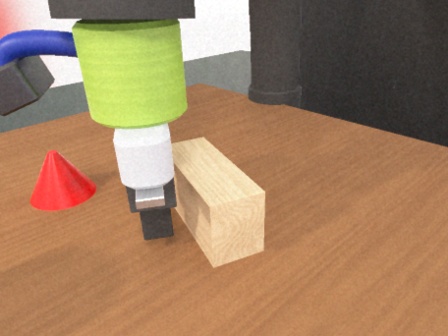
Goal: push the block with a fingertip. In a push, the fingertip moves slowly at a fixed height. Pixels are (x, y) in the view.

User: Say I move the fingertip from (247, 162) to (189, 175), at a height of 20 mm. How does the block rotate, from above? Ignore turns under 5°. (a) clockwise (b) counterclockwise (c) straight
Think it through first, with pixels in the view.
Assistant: In the view, it goes mostly left.
The center of mass is at (207, 194). Projected to the push's height, it's at (208, 200).
The push's line passes above the center of mass.
Pushing left, above the center of mass, turns it counterclockwise.
Answer: b
